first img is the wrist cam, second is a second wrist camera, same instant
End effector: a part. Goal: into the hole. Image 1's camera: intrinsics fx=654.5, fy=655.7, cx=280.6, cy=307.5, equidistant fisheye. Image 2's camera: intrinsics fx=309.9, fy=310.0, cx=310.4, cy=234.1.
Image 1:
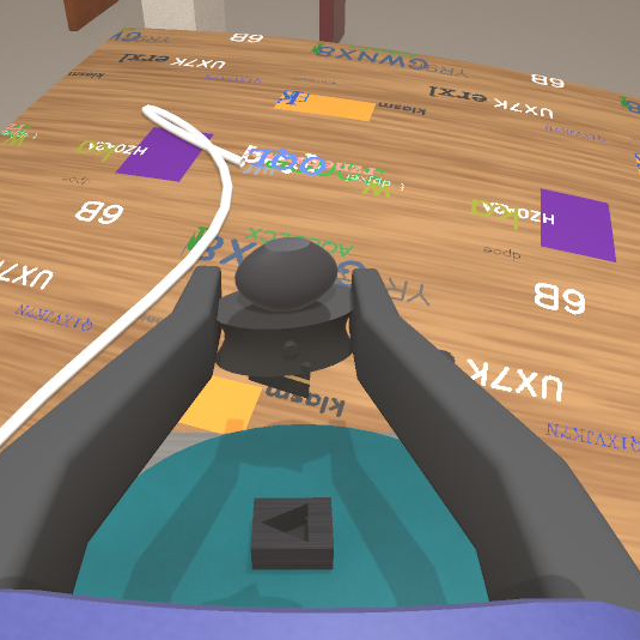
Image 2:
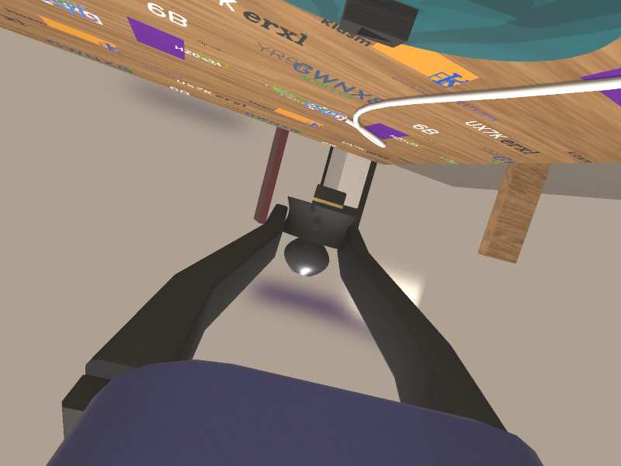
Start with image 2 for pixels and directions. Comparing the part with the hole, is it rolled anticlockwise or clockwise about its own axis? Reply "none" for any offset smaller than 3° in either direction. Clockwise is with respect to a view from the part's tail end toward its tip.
Anticlockwise

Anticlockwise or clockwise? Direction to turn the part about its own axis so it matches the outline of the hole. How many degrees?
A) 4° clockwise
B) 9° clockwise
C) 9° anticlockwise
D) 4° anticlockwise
B

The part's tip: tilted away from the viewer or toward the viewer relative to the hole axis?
Away

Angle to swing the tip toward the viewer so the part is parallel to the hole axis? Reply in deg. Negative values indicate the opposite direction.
17

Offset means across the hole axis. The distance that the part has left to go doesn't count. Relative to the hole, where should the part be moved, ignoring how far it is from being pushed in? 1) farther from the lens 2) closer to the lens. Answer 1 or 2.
1
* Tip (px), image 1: (284, 376)
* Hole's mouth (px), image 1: (292, 522)
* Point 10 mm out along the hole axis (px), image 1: (292, 500)
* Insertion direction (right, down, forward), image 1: [0.02, 0.88, 0.47]
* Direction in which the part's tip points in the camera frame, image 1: [-0.01, 0.71, 0.71]
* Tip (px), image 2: (328, 187)
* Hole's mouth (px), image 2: (370, 34)
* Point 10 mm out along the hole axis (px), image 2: (361, 62)
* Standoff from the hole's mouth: 63 mm
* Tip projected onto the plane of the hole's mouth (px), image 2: (378, 31)
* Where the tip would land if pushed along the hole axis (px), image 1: (288, 545)

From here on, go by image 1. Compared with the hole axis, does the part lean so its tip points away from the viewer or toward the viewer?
Away

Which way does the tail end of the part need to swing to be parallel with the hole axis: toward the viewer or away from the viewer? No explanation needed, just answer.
Away
